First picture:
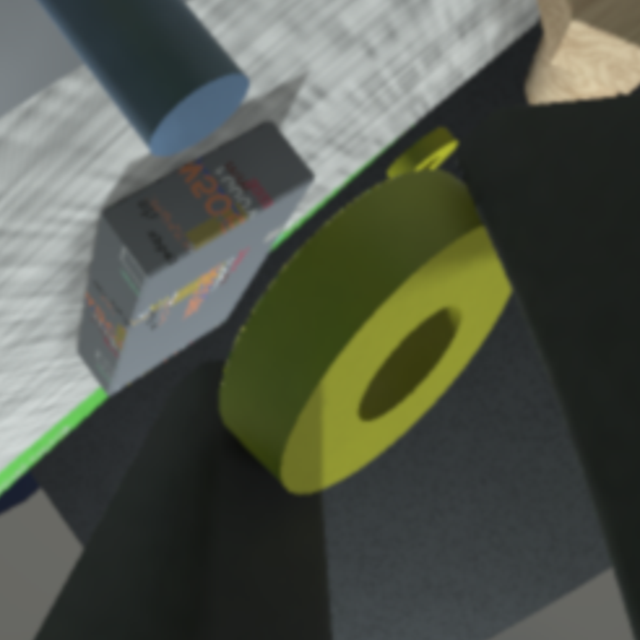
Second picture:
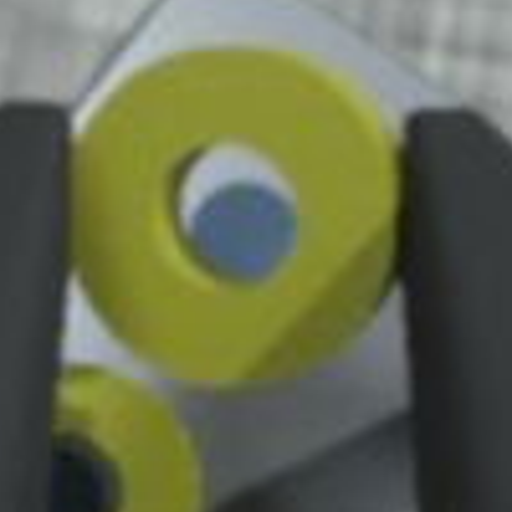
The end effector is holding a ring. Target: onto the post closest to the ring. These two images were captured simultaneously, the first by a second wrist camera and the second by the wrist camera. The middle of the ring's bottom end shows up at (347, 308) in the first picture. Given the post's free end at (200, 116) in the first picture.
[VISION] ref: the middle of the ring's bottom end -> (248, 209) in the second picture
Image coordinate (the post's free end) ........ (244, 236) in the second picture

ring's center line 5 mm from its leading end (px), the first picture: (396, 351)
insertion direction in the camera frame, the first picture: [-0.60, -0.79, 0.16]
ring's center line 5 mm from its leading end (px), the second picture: (229, 216)
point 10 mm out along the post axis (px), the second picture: (245, 222)
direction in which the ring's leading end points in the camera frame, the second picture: [0.26, 0.12, 0.96]
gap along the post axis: 18.6 mm
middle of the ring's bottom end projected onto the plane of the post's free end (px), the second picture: (246, 236)
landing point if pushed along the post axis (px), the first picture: (198, 117)

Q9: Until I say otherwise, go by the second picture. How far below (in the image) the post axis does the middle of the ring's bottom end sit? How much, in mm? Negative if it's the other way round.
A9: 0.0

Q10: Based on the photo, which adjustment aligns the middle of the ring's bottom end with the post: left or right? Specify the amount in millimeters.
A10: left, 0.2 mm

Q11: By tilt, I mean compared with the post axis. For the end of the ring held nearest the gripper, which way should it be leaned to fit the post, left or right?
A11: right

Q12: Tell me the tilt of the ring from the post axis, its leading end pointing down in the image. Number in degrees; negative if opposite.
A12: -12.9
